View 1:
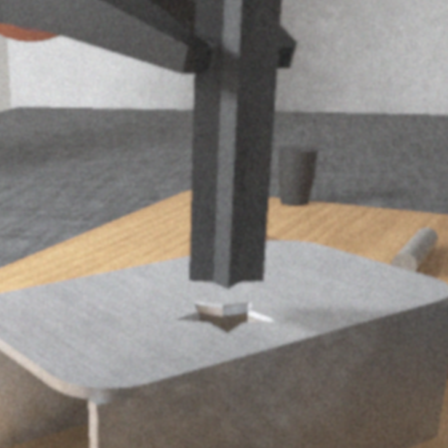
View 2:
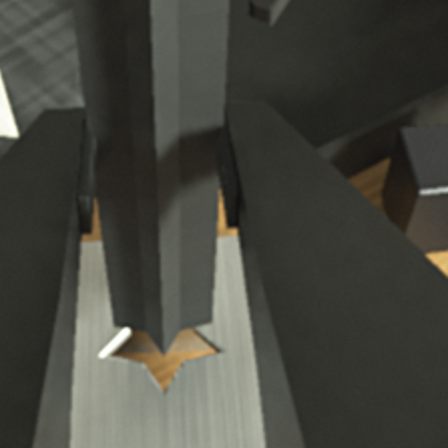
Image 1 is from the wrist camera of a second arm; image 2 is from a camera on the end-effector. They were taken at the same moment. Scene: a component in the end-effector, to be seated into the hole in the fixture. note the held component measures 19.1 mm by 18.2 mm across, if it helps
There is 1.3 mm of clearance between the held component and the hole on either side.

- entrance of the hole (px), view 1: (224, 314)
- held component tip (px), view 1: (225, 277)
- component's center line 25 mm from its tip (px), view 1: (229, 180)
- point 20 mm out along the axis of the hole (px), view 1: (227, 240)
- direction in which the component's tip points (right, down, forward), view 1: [0.01, 0.92, 0.40]
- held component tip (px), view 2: (162, 311)
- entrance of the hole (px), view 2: (162, 336)
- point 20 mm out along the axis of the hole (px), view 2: (160, 287)
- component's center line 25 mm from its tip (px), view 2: (159, 242)
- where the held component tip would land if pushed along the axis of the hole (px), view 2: (163, 335)
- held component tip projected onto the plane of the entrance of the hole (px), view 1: (223, 315)
